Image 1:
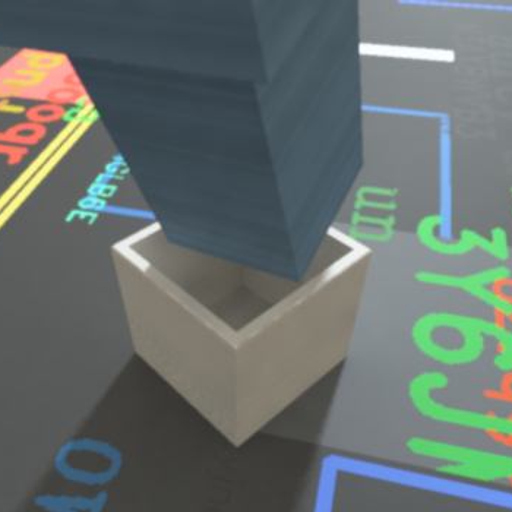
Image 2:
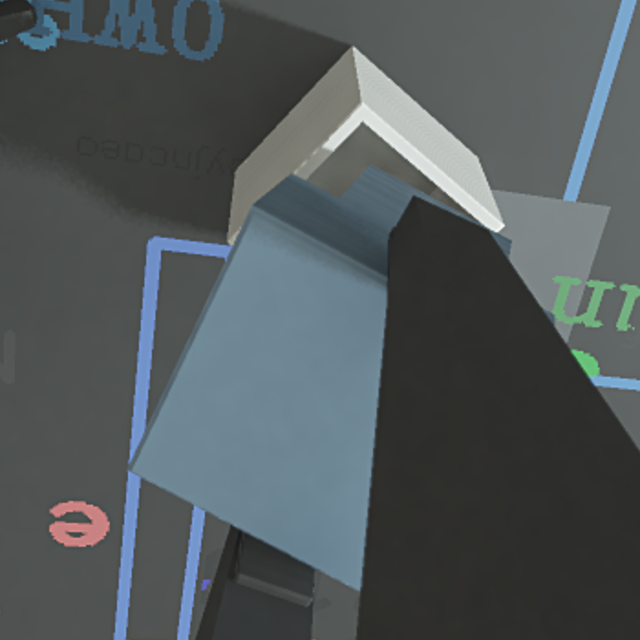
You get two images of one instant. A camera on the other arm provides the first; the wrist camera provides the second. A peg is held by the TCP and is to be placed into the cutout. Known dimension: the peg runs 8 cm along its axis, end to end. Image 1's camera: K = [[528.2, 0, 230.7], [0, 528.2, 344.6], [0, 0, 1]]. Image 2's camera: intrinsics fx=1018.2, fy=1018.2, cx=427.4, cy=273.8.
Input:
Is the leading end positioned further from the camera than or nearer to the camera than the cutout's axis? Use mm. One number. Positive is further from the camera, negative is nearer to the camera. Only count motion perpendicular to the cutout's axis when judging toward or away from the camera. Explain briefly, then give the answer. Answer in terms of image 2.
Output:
Image 2: leading end at (405, 269), cutout at (367, 234)
Image 1: leading end at (264, 204), cutout at (240, 247)
Let g be the gap along the axis, d the offset away from image 2's camera, and s the offset to the right in image 2
s ≈ 7.1 mm
In image 2 it looks 8.9 mm out along the axis: 0.46 g + 0.89 d - 0.03 s = 8.9
In image 1 it looks 10.3 mm out along the axis: 0.78 g + 0.05 d + 0.63 s = 10.3
Solving: g = 7.0 mm, d = 6.6 mm
Answer: 6.6

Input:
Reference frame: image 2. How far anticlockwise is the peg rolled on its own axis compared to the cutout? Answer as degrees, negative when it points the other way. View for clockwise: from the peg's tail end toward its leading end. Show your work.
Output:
Across its leading end, its midline runs from (335, 232) to (474, 306)
Matched to the cutout, that would run from (348, 214) to (460, 323)
So it's rolled about 17° anticlockwise
Answer: 17

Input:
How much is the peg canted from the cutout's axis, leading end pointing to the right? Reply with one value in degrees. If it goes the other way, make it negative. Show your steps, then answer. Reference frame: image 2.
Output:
Leading end at (405, 269)
50 mm back along its center line: (365, 350)
If it were straight, that would be at (430, 402)
The difference has a component of 56.1 px to the left
At about 5.51 px/mm, that's 56.1 / 5.51 = 10.2 mm
Its tail end leans asin(10.2 / 50) = 12° that way, so its leading end points to the right
Answer: 12

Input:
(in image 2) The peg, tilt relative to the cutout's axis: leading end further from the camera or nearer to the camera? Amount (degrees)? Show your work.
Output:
Leading end at (405, 269)
50 mm back along its center line: (365, 350)
If it were straight, that would be at (430, 402)
The difference has a component of 54.0 px nearer to the camera
At about 4.49 px/mm, that's 54.0 / 4.49 = 12.0 mm
Its tail end leans asin(12.0 / 50) = 14° that way, so its leading end points further from the camera
Answer: further, 14 degrees
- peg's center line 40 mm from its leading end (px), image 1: (223, 51)
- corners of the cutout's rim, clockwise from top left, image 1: (127, 246), (243, 183), (354, 249), (236, 332)
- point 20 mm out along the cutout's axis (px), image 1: (240, 173)
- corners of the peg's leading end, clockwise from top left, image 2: (370, 164), (511, 240), (437, 368), (302, 296)
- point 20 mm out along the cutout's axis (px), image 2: (373, 278)
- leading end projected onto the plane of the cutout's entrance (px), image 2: (402, 254)
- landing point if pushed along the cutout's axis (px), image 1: (263, 228)
